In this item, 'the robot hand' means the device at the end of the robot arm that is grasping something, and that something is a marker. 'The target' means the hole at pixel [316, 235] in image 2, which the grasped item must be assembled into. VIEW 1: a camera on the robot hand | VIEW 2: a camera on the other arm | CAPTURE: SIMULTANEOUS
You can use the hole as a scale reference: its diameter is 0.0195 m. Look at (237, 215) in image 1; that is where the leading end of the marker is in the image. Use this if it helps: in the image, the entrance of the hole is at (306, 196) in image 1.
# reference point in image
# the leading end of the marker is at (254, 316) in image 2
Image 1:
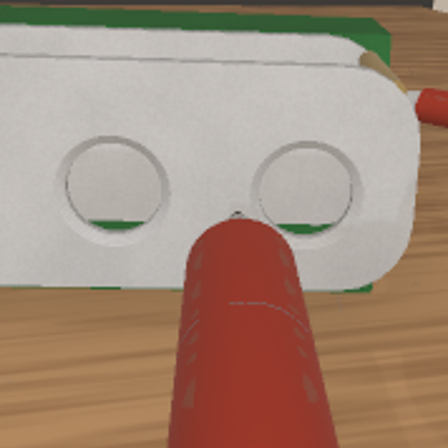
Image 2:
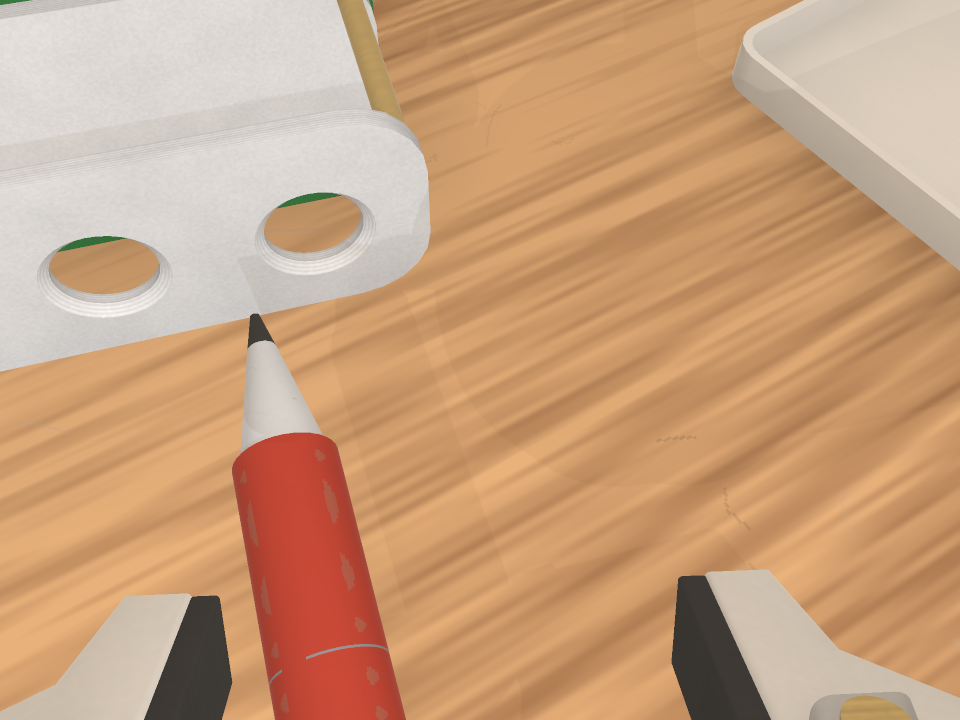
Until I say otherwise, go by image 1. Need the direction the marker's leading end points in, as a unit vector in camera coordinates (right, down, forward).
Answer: [-0.07, -0.35, 0.94]
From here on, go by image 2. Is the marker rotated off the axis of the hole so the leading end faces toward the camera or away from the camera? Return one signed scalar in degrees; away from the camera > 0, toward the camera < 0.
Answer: +2
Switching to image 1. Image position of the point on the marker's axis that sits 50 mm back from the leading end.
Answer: (244, 317)
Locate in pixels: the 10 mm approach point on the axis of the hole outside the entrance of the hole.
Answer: (310, 211)
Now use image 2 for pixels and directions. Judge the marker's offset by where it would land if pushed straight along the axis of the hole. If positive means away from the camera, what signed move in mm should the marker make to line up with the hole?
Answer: +0.8 mm
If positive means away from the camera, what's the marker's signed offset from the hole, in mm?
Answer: -0.8 mm
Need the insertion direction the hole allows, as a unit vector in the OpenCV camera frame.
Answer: [-0.28, -0.81, 0.51]
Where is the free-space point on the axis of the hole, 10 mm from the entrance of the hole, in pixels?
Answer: (326, 275)
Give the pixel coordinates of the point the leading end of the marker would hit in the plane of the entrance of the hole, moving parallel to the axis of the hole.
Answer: (241, 247)
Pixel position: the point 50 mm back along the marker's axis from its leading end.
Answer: (308, 567)
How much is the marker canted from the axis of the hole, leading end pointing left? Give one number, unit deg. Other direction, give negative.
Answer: +1
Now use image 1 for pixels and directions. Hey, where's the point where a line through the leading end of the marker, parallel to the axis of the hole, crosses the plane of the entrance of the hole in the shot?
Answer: (237, 189)
